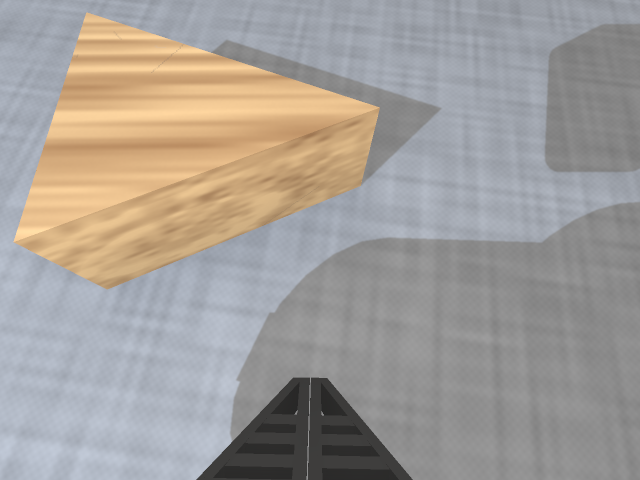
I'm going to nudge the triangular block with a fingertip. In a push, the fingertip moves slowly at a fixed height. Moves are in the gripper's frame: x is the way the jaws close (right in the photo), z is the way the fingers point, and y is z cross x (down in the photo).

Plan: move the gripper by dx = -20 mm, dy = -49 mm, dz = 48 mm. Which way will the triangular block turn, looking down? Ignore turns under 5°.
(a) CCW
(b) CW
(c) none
a

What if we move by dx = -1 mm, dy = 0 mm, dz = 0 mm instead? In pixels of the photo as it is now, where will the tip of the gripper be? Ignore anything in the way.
[307, 389]

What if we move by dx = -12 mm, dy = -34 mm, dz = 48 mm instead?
[277, 184]

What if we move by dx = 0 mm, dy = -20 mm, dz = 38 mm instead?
[314, 238]
